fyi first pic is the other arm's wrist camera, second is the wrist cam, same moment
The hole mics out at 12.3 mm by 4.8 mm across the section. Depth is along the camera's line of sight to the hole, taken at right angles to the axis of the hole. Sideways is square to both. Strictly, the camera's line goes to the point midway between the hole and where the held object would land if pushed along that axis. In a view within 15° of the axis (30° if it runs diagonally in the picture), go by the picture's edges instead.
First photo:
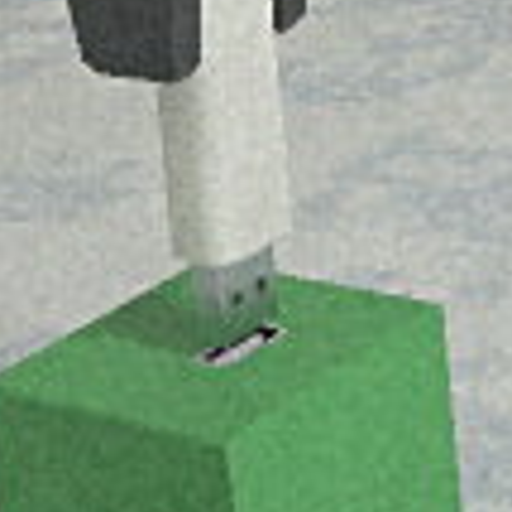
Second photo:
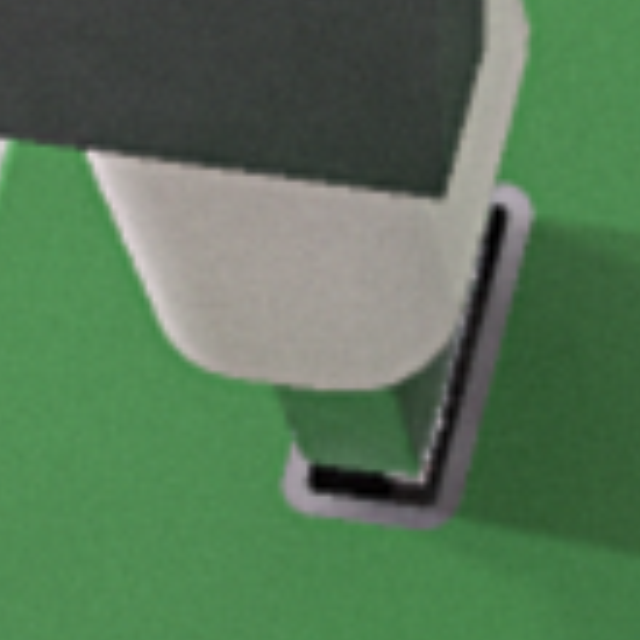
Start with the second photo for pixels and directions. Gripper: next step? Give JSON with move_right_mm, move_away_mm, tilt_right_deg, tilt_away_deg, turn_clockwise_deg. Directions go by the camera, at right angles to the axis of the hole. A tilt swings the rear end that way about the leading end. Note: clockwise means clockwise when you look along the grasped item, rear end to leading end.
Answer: {"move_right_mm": 0.0, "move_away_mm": 0.0, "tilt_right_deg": 1, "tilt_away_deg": 0, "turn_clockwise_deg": 0}
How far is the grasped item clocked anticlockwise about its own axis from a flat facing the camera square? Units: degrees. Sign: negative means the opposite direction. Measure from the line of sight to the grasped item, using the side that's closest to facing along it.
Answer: -30.8
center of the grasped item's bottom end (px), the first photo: (239, 329)
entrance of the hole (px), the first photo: (241, 344)
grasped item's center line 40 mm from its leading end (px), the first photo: (213, 38)
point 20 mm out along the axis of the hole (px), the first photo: (225, 201)
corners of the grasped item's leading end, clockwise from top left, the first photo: (198, 342), (253, 309), (280, 315), (224, 349)
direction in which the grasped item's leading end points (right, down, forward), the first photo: [0.08, 0.97, 0.23]
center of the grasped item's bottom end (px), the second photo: (401, 320)
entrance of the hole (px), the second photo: (409, 346)
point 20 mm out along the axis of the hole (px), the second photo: (333, 91)
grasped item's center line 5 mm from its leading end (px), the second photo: (380, 259)
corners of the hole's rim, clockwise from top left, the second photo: (385, 188), (512, 205), (434, 511), (303, 492)
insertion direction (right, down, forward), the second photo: [-0.03, 0.54, 0.84]
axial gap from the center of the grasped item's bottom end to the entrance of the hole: 2.2 mm
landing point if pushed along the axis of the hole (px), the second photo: (409, 346)
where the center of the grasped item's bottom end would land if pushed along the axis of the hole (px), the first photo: (241, 344)
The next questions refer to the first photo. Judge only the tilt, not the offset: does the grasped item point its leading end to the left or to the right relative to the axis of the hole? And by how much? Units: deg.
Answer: left, 1.2°
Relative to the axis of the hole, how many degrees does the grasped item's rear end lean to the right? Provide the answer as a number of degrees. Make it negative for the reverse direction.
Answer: 1.2
